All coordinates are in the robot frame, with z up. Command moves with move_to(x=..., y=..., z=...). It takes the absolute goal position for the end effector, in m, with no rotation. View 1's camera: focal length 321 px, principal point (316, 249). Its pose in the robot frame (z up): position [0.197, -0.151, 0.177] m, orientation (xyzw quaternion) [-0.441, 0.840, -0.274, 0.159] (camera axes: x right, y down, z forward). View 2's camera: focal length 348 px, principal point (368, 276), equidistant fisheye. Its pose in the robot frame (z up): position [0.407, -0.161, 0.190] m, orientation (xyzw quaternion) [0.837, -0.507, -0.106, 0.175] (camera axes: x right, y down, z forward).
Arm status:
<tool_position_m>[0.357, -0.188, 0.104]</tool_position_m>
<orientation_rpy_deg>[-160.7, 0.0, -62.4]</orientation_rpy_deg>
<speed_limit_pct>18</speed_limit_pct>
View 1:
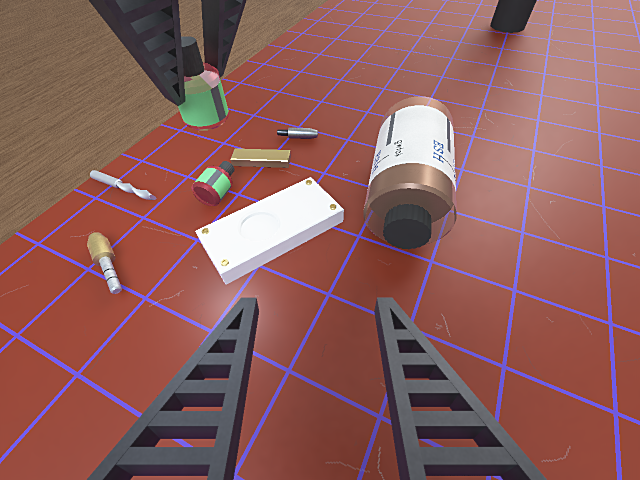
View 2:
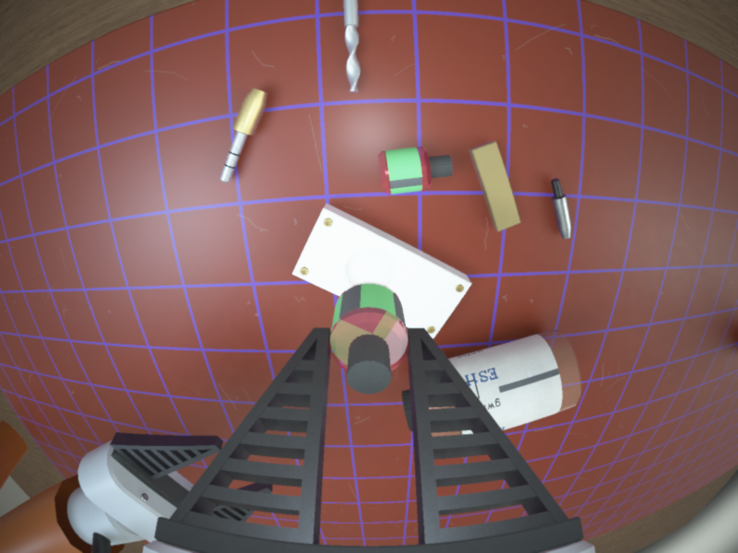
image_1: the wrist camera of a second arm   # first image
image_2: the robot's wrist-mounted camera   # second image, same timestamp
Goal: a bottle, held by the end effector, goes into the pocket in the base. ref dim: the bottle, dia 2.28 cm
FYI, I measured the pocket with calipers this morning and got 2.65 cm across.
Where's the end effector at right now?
[0.357, -0.188, 0.104]
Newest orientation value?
[-160.7, 0.0, -62.4]
